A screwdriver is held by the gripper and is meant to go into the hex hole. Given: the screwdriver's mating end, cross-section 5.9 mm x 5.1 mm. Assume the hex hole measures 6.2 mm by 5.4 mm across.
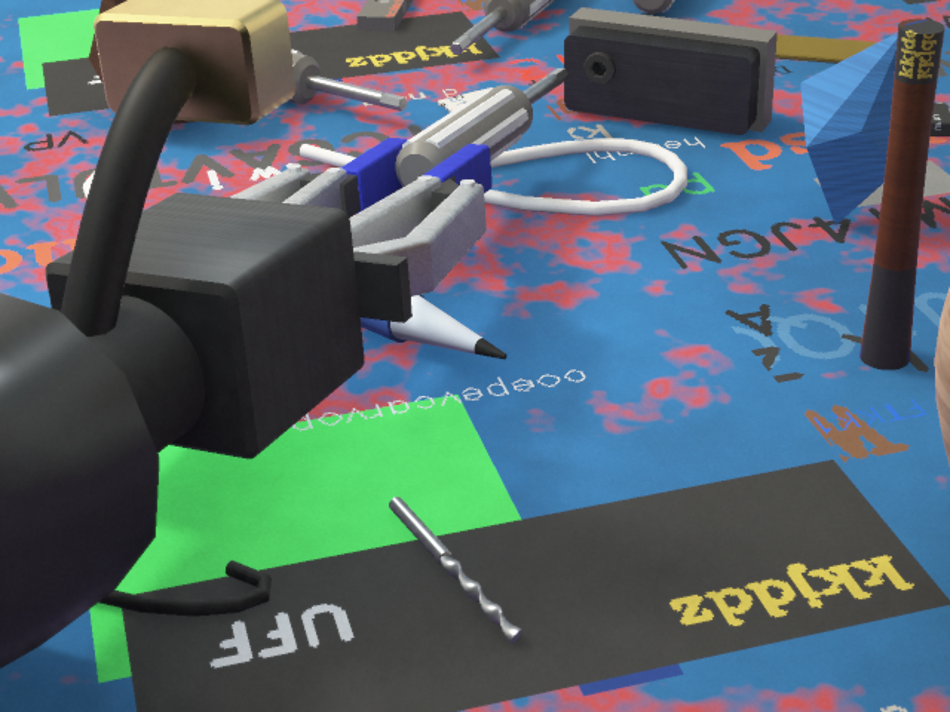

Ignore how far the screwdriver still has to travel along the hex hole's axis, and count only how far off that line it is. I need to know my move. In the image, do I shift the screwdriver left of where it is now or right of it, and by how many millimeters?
Right of it, 12 mm
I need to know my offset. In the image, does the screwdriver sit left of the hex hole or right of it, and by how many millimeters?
Left of it, 12 mm
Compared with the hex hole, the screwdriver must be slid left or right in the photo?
Right
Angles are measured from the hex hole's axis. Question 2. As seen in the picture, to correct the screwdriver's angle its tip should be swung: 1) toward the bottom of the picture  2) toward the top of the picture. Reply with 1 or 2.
2
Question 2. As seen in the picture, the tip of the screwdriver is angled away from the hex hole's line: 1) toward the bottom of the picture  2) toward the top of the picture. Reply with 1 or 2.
1
